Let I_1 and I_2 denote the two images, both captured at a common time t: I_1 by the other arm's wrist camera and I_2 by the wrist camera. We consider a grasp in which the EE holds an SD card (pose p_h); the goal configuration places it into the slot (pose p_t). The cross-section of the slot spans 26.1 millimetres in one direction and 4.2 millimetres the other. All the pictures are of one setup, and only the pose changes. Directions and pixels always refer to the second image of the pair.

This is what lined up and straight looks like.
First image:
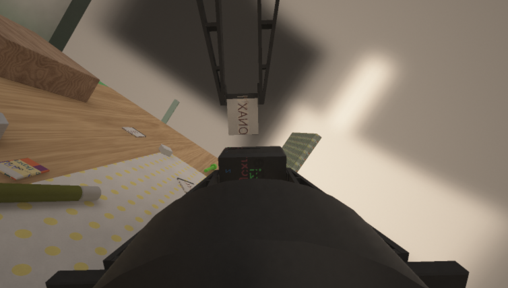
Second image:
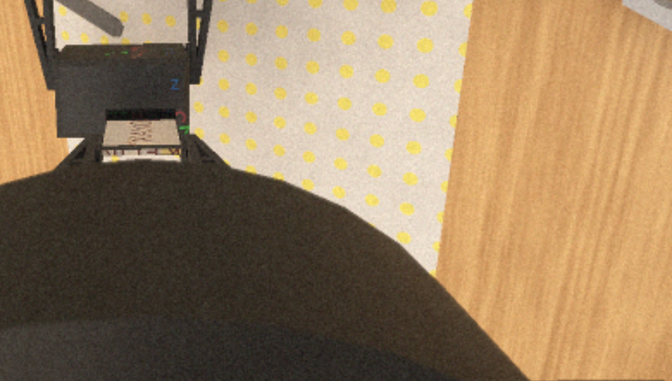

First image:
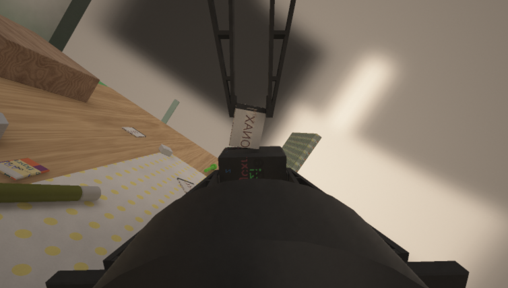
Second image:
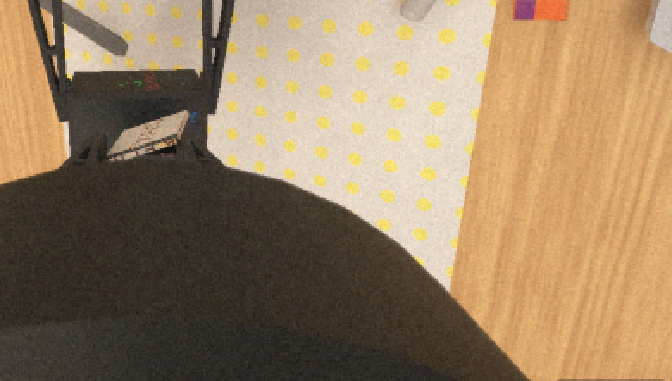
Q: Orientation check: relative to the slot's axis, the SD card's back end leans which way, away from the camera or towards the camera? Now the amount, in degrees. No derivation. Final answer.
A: Towards, 3°
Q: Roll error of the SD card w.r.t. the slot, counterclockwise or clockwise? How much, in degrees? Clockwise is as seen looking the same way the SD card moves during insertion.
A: Counterclockwise, 21°
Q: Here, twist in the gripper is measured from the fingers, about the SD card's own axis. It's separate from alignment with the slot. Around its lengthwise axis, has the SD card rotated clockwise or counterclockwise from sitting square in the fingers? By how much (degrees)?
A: Counterclockwise, 21°
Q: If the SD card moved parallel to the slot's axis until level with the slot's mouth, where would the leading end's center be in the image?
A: (155, 120)

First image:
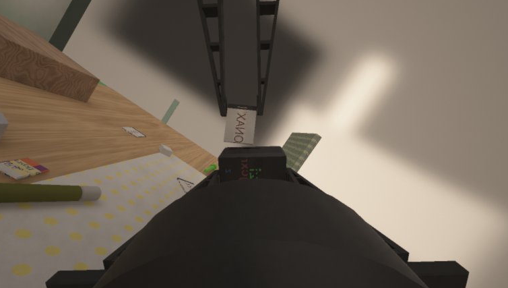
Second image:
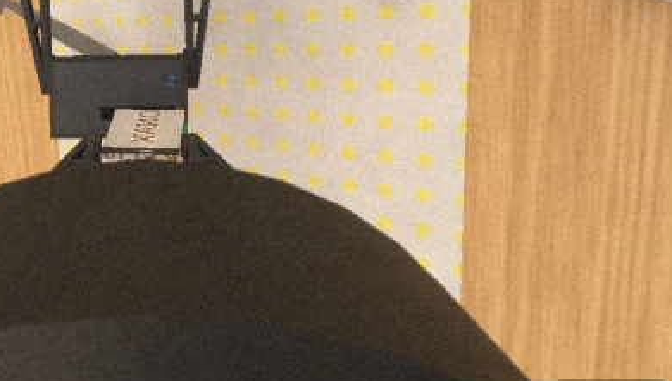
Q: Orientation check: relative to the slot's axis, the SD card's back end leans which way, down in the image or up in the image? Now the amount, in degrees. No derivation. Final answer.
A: Down, 20°
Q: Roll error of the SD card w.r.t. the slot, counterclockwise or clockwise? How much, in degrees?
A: 0°
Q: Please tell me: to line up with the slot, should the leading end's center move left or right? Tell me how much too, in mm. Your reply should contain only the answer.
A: Left, 4.5 mm
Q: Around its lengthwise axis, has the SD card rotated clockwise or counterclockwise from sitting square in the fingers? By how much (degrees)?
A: Counterclockwise, 1°
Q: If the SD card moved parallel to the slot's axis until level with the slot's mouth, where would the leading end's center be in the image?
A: (150, 111)

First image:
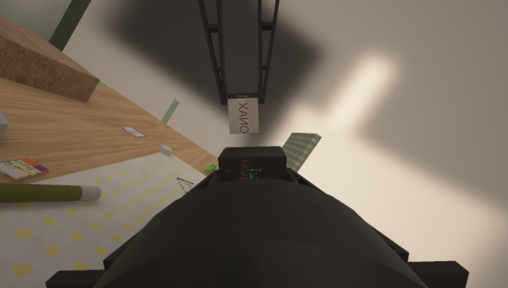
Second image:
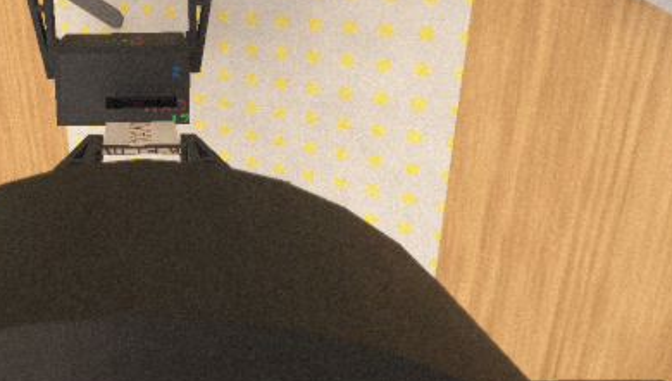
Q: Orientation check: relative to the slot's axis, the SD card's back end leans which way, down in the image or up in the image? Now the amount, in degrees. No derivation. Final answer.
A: Up, 2°
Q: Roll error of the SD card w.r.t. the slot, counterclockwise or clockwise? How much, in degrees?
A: 0°
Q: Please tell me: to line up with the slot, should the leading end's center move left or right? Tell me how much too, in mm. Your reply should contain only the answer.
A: Right, 0.3 mm
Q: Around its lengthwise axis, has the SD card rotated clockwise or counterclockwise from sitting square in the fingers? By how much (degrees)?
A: 0°
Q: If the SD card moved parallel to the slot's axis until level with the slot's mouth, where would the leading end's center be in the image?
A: (140, 116)

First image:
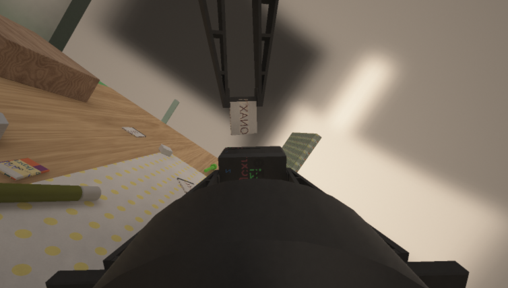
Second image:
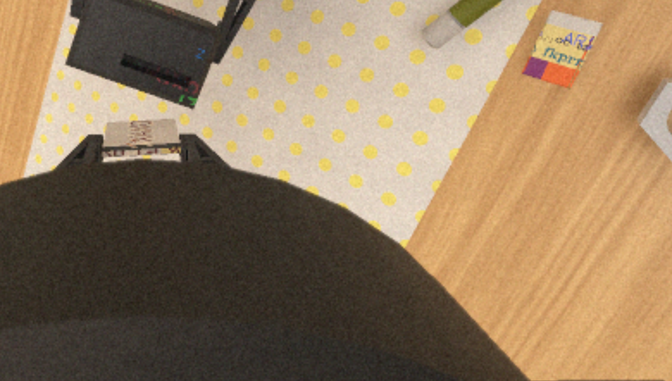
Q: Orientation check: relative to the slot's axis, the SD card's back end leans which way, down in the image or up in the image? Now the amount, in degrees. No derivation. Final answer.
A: 0°
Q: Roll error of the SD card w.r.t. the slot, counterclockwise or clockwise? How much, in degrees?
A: Counterclockwise, 23°
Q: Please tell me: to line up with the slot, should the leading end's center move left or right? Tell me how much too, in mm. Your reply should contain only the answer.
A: Right, 5.4 mm
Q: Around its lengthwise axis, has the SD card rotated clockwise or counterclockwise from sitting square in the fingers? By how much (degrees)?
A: Counterclockwise, 3°
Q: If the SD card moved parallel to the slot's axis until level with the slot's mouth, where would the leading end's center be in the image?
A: (140, 116)

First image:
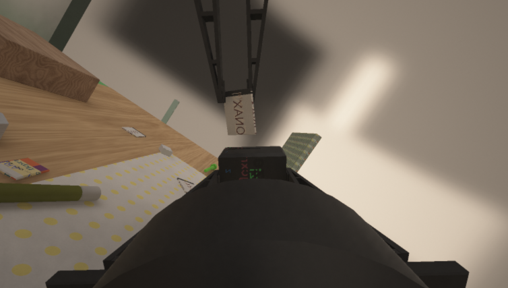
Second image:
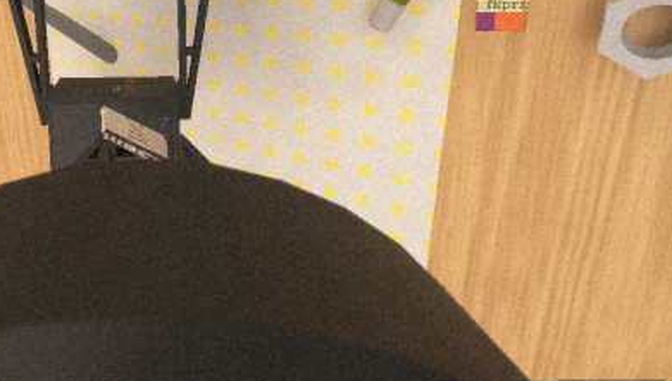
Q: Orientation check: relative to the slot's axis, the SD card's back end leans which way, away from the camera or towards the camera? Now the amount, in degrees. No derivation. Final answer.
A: 0°
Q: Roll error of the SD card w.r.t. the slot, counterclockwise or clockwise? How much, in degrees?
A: Clockwise, 29°
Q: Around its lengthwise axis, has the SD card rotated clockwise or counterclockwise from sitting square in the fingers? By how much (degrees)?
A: Clockwise, 29°
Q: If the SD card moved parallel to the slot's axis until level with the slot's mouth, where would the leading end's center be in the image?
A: (132, 113)
